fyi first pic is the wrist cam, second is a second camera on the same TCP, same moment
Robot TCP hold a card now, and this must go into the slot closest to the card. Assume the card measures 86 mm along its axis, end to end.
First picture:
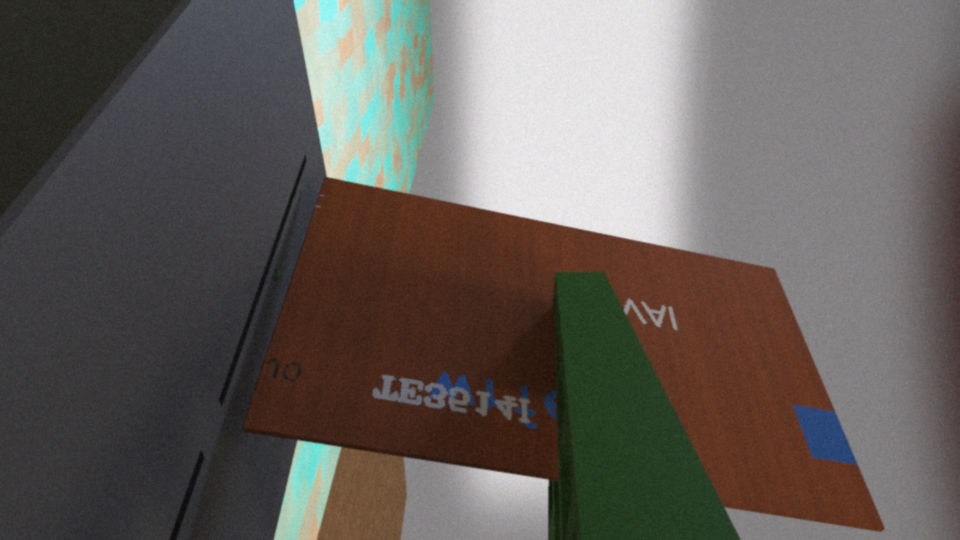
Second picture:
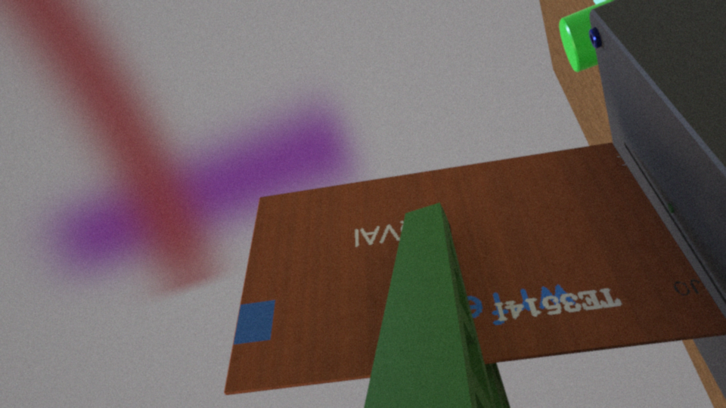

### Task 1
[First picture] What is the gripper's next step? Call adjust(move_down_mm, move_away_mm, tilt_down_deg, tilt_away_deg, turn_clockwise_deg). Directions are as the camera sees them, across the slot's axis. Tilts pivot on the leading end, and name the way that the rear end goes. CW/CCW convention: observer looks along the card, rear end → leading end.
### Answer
adjust(-3.5, -0.5, -11, -9, 0)
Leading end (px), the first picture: (290, 280)
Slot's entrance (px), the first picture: (271, 256)
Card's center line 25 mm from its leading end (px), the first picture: (455, 311)
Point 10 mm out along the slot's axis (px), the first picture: (338, 256)
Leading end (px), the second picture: (661, 220)
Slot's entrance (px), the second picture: (673, 220)
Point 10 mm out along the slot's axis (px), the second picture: (622, 234)
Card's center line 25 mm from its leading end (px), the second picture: (534, 238)
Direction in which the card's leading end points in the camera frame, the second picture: [0.98, -0.15, -0.10]
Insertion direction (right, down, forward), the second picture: [0.91, -0.32, -0.27]
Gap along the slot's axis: 2.7 mm
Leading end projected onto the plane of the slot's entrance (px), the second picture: (676, 216)
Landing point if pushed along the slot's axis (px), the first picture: (272, 280)
